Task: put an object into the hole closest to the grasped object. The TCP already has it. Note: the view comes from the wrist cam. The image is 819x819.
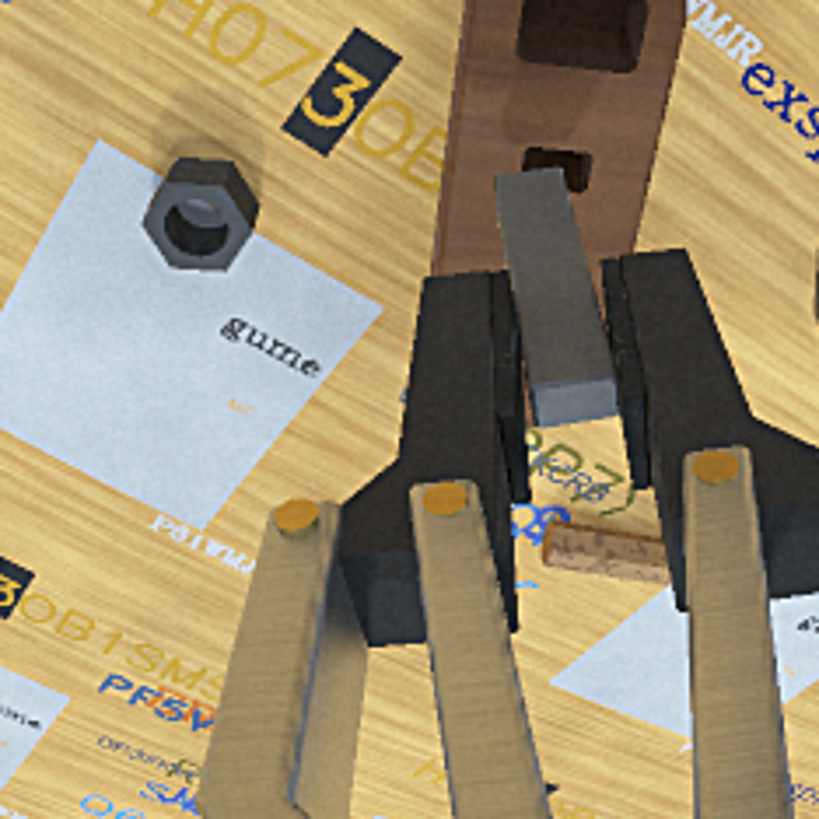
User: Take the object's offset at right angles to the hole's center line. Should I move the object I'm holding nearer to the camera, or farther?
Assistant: I should move it farther.

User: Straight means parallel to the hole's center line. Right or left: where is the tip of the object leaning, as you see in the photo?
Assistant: left

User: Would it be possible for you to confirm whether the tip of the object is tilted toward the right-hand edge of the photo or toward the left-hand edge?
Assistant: It is tilted toward the left-hand edge.

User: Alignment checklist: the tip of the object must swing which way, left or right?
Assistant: right

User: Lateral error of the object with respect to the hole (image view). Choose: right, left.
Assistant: Left

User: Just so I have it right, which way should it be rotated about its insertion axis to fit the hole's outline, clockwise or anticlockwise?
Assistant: Clockwise
